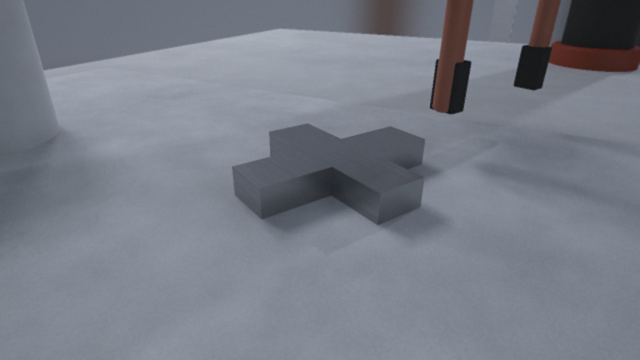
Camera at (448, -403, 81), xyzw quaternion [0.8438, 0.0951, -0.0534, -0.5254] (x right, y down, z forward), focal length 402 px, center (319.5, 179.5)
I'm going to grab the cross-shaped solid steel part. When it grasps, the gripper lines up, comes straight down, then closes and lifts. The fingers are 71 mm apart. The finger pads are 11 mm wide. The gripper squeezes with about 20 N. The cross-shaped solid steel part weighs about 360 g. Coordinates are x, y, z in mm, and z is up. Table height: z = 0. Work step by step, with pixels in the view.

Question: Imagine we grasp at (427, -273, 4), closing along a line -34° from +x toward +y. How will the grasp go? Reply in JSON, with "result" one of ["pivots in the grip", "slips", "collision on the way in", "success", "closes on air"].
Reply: Open fingertips: (280, 177) and (417, 249)
Their height above the table: 4 mm
Way in: a finger hits the cross-shaped solid steel part at (266, 162).
Answer: {"result": "collision on the way in"}
